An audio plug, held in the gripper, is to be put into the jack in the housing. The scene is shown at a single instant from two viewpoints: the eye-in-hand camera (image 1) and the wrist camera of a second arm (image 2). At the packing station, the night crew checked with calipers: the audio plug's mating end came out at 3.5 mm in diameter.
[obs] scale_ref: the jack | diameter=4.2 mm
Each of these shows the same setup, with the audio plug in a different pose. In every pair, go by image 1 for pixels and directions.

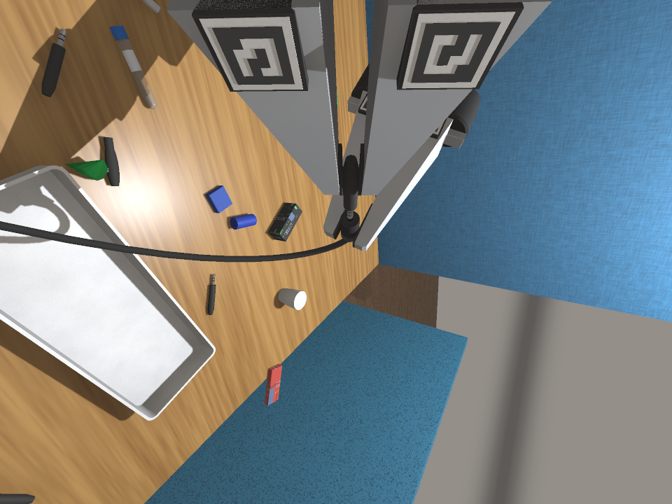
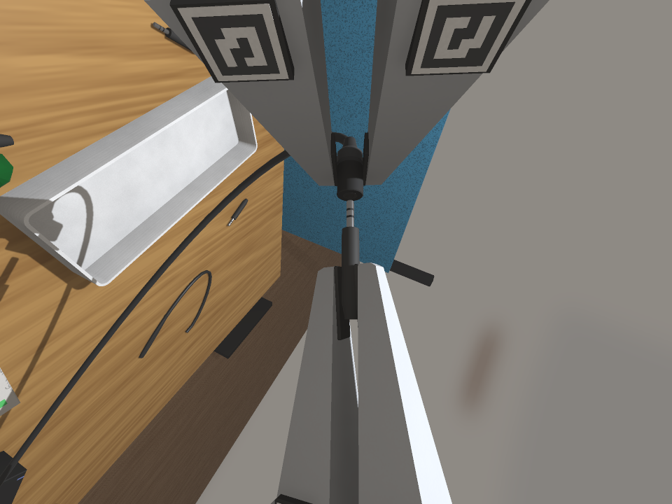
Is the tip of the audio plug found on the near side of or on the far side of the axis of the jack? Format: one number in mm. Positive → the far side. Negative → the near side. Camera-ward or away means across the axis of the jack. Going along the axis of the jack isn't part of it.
0.0
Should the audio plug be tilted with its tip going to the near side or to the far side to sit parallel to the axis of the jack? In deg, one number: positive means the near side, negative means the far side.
0.1
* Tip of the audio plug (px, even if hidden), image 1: (350, 216)
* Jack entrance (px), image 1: (350, 218)

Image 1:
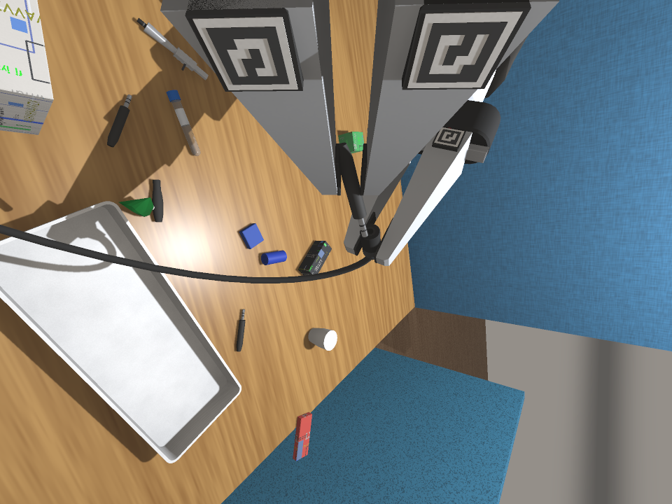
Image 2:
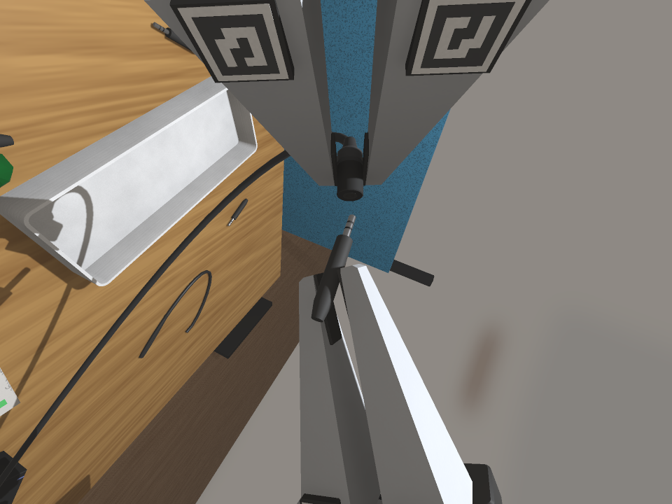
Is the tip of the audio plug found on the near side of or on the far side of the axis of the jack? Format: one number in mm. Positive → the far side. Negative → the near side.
-7.5
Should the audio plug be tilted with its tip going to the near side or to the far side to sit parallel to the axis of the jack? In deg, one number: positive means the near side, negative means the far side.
-20.6
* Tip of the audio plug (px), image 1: (365, 236)
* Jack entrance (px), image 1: (369, 231)

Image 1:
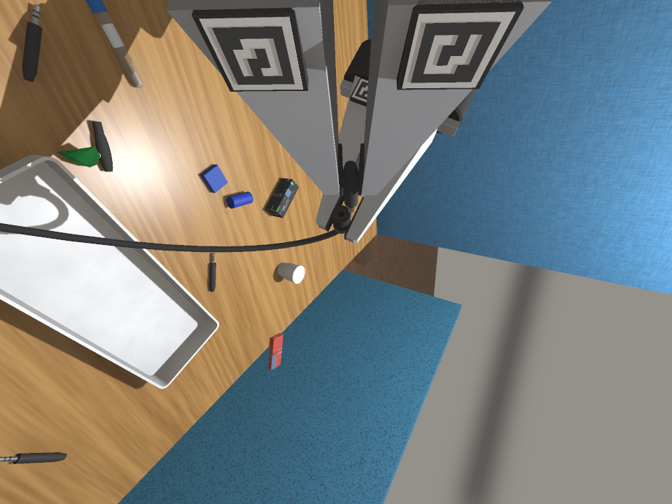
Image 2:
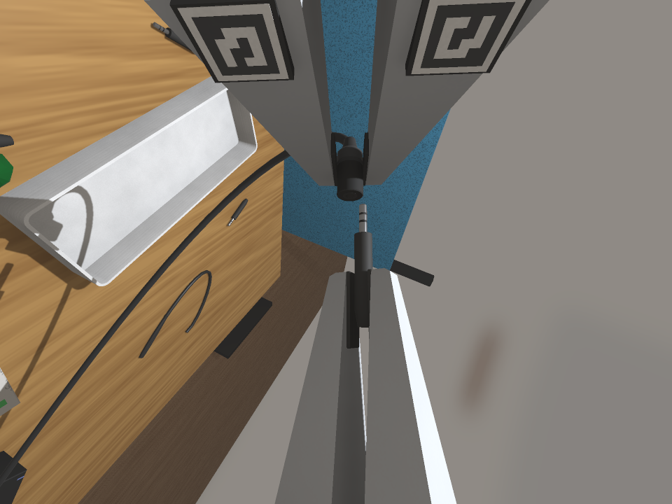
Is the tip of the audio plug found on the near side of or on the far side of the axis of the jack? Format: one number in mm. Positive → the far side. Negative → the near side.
-0.3
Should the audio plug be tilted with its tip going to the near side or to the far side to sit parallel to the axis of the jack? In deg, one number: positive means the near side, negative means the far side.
0.7
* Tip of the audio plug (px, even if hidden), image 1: (351, 210)
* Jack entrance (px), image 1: (341, 213)
